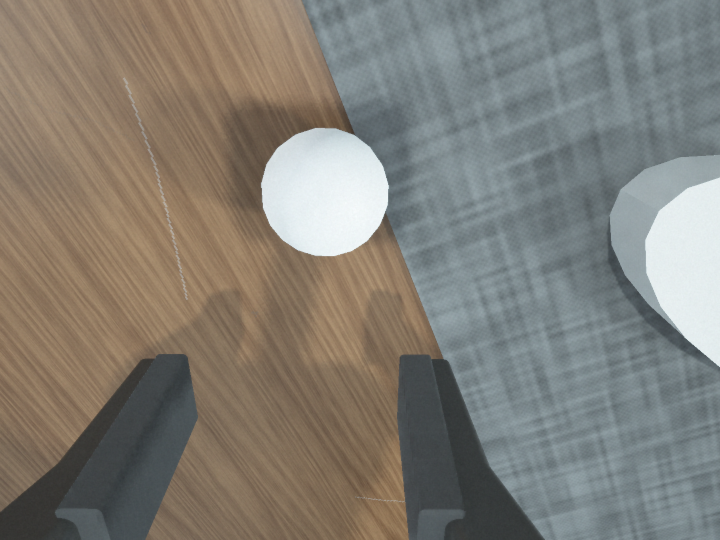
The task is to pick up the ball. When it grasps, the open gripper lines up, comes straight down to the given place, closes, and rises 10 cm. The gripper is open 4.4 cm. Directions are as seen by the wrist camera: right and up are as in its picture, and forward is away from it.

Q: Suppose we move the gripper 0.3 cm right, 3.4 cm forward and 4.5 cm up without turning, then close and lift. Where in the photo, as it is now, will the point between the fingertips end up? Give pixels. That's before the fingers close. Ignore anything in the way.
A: (322, 199)

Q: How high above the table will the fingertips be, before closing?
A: 2.1 cm

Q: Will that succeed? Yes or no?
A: Yes
